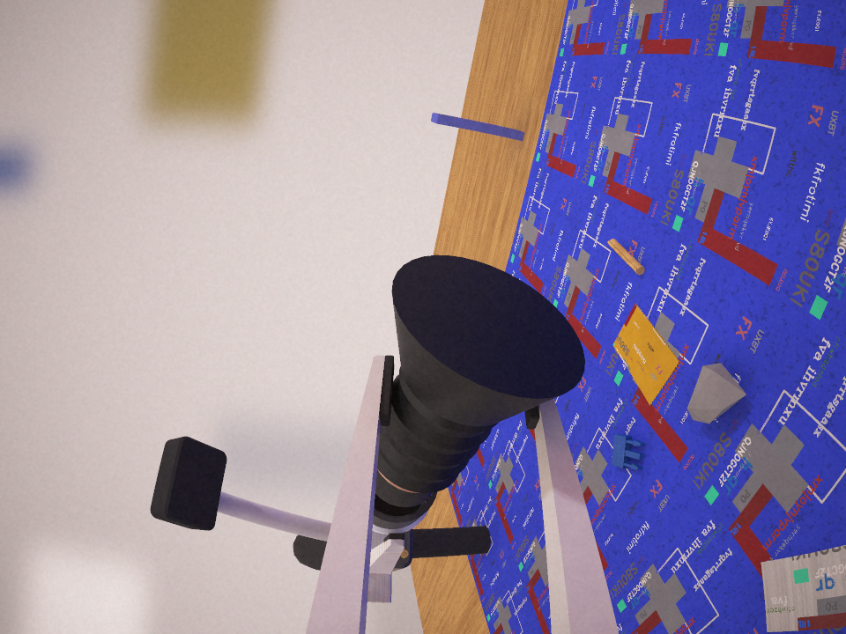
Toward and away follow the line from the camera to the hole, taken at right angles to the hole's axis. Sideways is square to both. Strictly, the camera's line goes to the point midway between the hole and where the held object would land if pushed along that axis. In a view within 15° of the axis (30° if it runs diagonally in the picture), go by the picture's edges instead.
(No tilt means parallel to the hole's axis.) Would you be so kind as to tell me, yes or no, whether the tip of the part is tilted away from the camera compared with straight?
No
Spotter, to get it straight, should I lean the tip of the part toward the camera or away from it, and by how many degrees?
Away from the camera, 21°
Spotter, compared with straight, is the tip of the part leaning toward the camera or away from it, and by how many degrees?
Toward the camera, 21°
